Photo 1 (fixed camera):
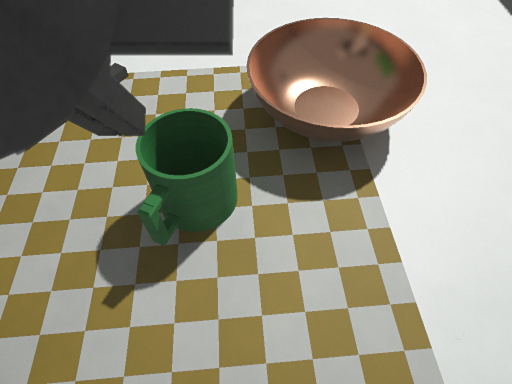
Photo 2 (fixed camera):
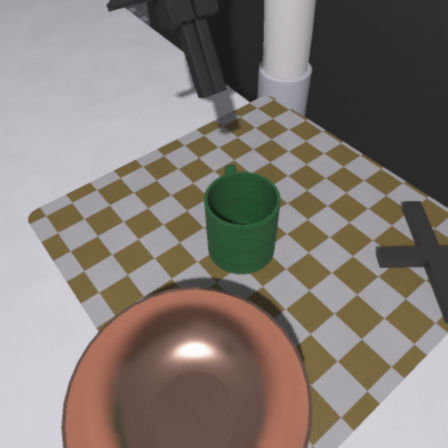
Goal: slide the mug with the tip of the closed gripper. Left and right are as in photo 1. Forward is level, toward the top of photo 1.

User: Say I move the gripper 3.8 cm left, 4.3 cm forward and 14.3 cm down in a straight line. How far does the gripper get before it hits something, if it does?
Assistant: About 9.4 cm
